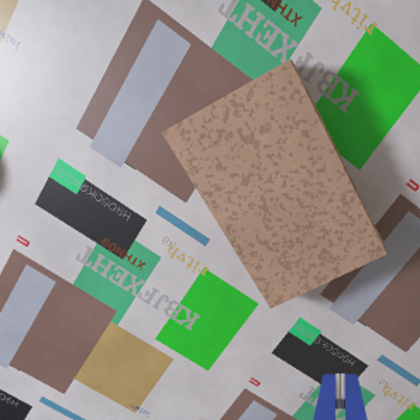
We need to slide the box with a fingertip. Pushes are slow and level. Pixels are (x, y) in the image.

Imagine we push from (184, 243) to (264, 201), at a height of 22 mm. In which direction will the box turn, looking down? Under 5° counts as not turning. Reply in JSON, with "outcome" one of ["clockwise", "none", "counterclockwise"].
{"outcome": "none"}
